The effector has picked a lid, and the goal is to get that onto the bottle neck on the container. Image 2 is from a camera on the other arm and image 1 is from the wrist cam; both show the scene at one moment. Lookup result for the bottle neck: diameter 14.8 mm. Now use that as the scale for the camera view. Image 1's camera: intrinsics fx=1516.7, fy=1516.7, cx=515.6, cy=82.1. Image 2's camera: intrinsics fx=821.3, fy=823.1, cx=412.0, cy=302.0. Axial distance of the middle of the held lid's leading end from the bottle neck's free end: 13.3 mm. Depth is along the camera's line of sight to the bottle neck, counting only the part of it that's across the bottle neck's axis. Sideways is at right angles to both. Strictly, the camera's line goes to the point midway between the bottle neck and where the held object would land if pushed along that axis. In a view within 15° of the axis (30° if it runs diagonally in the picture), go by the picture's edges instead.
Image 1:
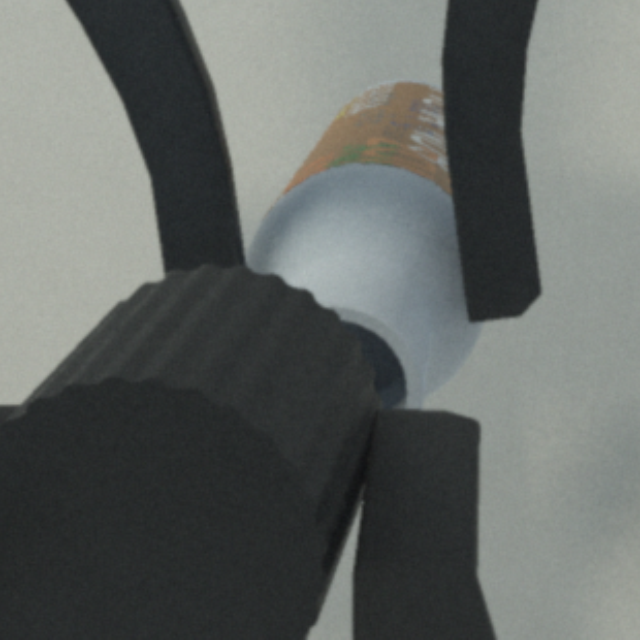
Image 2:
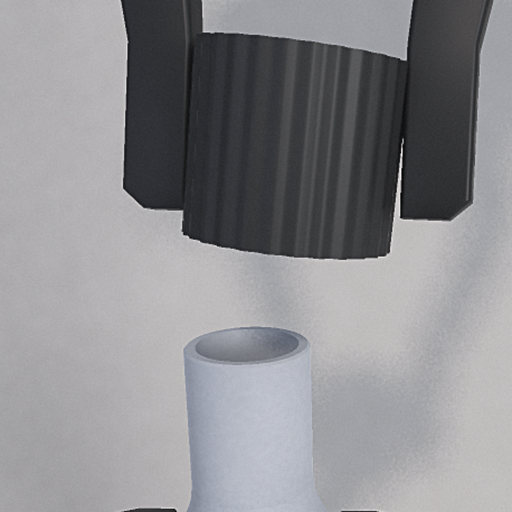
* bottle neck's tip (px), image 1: (332, 391)
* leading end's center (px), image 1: (229, 412)
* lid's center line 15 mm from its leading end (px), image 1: (166, 511)
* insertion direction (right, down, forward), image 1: [-0.02, -0.12, 0.99]
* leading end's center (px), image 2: (287, 240)
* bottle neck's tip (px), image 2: (247, 344)
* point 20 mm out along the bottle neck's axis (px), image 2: (240, 175)
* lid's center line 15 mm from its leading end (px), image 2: (300, 101)
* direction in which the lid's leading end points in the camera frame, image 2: [-0.12, 0.97, 0.19]
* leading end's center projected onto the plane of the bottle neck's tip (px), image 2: (291, 355)
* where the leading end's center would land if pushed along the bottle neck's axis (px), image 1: (257, 357)

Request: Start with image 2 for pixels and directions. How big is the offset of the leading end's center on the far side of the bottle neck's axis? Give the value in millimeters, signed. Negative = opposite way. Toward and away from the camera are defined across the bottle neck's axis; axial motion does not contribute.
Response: -4.6

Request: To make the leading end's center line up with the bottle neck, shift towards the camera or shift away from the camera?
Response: away

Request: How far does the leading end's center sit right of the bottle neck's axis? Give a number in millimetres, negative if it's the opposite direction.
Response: 4.9

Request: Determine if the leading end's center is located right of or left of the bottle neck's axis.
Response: right

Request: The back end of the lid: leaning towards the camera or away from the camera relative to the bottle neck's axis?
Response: away

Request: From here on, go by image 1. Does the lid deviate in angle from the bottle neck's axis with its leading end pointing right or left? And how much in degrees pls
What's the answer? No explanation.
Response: 3.0 degrees right
